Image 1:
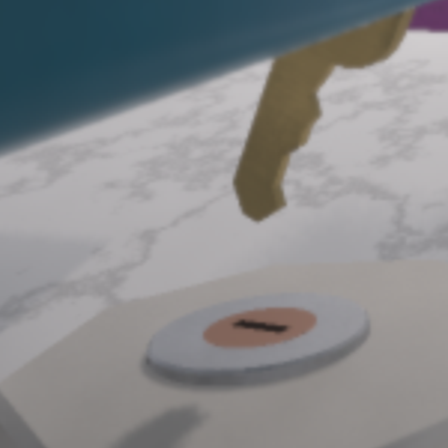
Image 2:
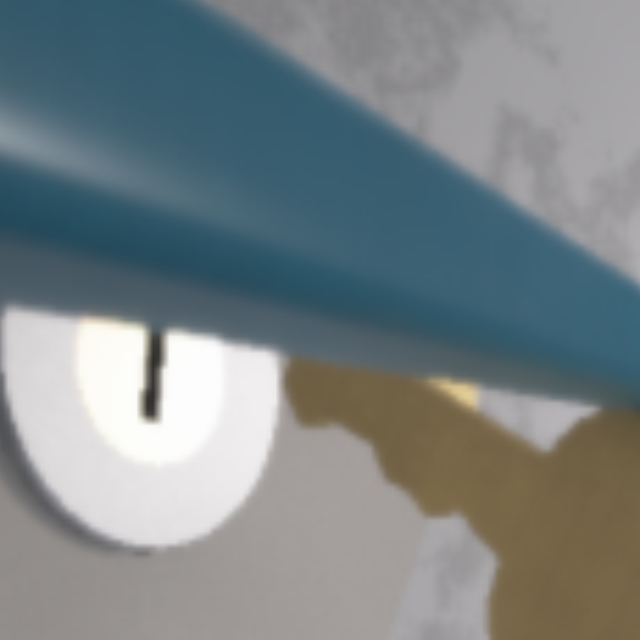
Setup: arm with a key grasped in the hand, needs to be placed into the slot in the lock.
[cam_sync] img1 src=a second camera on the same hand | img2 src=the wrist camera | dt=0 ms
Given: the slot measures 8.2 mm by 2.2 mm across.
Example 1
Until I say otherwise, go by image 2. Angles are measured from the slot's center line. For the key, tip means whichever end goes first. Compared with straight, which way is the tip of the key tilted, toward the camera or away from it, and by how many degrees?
Away from the camera, 8°
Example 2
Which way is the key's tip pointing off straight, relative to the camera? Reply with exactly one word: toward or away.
away
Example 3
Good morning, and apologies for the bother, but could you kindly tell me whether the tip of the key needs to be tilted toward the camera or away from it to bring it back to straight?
Toward
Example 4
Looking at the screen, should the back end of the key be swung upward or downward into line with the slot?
upward
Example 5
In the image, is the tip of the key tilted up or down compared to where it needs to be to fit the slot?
up
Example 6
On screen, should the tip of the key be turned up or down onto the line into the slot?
down
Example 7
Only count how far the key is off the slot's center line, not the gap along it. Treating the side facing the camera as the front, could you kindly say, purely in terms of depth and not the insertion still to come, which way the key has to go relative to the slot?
Toward the back
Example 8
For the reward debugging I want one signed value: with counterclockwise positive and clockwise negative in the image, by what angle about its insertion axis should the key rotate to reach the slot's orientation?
-6°
